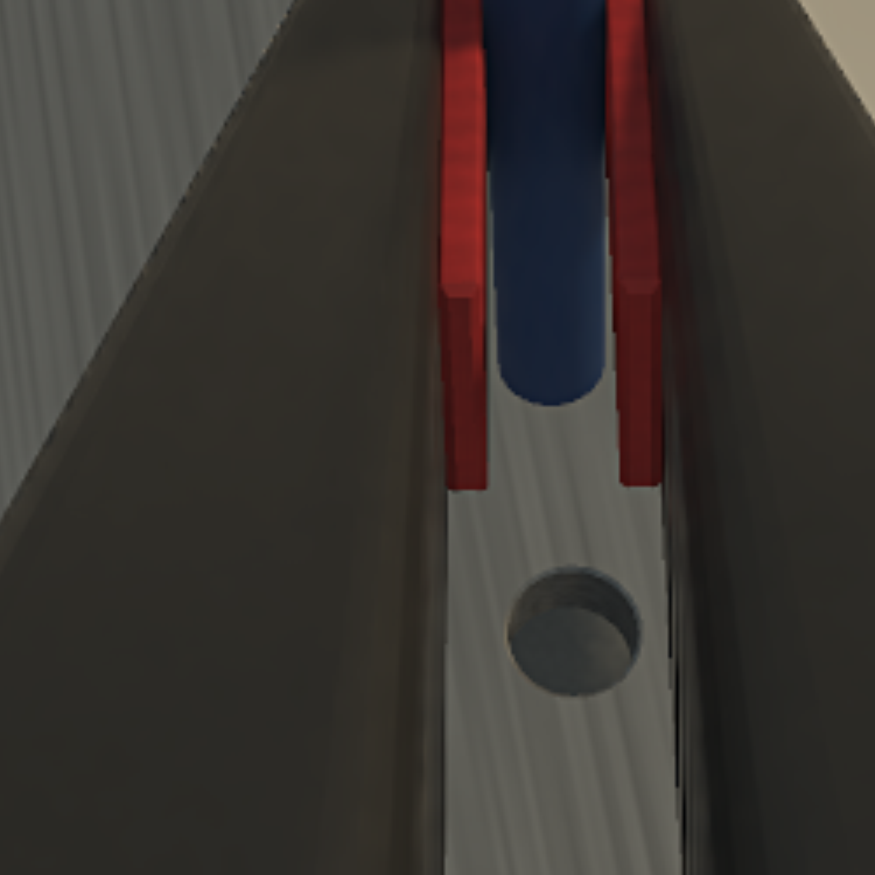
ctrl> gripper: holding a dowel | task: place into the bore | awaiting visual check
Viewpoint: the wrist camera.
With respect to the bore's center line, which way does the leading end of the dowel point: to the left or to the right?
Right
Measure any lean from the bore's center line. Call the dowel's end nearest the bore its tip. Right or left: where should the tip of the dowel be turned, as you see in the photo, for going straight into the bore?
left
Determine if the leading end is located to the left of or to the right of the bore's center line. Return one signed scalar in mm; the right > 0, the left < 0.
-2.6
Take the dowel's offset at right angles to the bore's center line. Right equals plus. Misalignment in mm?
-2.6 mm
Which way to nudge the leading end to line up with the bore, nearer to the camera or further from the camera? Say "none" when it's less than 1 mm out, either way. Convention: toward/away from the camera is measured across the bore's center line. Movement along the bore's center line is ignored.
Nearer
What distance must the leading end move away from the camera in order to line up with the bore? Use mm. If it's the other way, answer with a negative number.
-2.8
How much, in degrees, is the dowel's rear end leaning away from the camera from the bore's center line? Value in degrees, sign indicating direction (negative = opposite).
7.9
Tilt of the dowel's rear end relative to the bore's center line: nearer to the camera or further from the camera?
Further
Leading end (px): (551, 360)
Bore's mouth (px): (573, 631)
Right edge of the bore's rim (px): (638, 638)
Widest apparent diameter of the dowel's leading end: 107 px
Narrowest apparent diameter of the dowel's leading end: 90 px
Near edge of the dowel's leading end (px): (545, 405)
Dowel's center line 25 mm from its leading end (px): (544, 40)
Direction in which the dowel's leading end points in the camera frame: [0.00, 0.63, 0.78]
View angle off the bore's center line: 20.8 degrees
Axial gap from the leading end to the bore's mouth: 28.8 mm
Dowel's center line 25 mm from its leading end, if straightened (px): (573, 110)
